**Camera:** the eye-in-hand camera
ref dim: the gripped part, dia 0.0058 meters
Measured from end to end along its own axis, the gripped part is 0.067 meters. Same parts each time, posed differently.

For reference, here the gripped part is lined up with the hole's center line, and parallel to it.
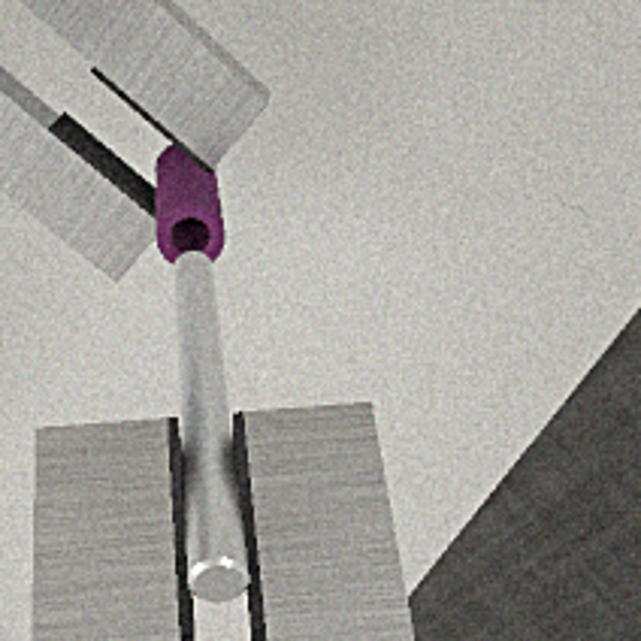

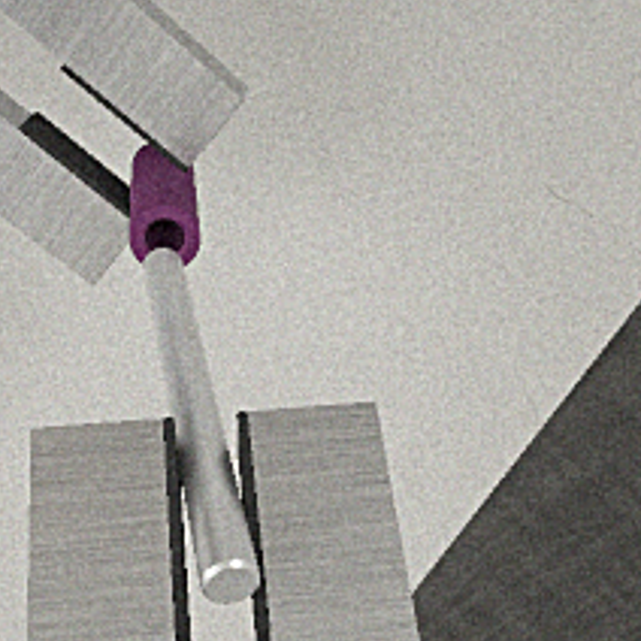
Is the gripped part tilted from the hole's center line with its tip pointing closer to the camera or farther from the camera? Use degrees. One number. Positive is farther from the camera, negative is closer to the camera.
-1

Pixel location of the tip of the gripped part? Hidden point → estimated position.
(162, 264)

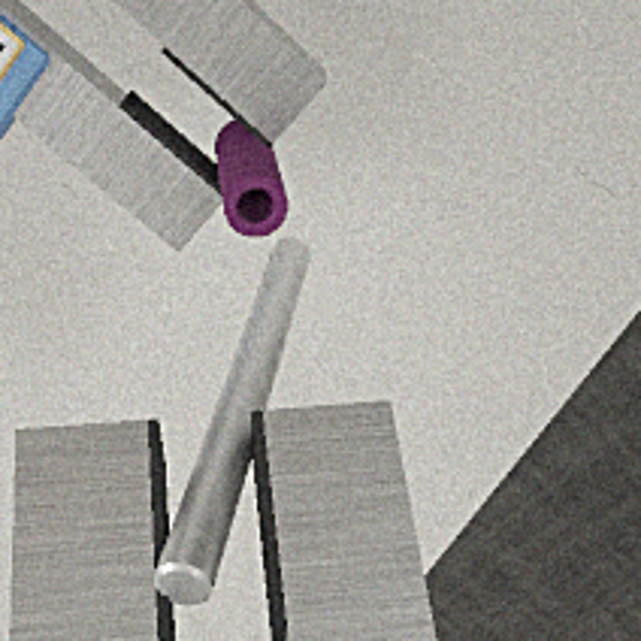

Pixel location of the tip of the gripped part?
(291, 253)
